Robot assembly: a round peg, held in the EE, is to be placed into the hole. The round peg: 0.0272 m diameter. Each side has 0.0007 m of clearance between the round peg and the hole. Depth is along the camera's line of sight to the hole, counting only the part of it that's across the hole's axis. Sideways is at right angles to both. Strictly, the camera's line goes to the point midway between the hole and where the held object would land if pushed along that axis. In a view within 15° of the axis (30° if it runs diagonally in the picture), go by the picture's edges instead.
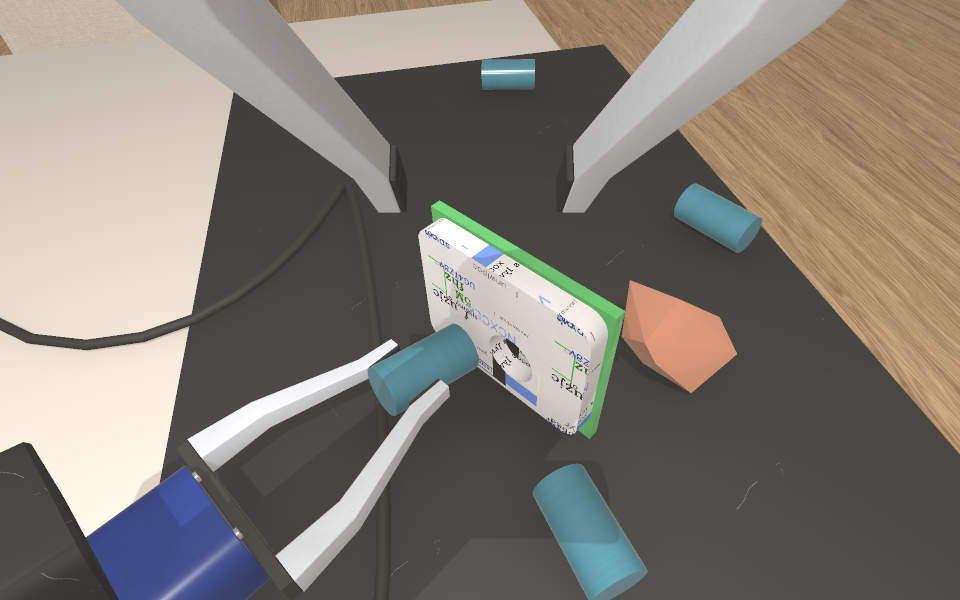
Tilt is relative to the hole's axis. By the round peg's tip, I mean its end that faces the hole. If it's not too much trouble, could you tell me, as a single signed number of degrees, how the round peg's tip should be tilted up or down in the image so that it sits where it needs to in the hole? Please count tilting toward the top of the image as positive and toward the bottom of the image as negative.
+9°

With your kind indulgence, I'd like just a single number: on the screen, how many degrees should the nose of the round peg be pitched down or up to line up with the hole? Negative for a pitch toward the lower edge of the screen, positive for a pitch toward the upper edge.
+9°

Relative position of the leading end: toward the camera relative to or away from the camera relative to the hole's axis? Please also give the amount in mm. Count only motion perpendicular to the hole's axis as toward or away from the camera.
away, 26.5 mm

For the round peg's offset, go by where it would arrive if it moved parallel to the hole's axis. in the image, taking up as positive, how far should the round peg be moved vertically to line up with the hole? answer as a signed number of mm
-20.7 mm

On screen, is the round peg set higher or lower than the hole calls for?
higher
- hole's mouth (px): (510, 358)
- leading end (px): (463, 346)
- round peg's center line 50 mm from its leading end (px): (382, 391)
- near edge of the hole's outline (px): (521, 350)
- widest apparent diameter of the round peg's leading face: 50 px
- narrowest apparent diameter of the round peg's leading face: 20 px
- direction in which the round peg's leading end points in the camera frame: [0.78, -0.41, 0.47]
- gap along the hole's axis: 3.5 mm
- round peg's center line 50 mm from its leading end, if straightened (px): (391, 404)
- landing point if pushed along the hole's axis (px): (467, 342)
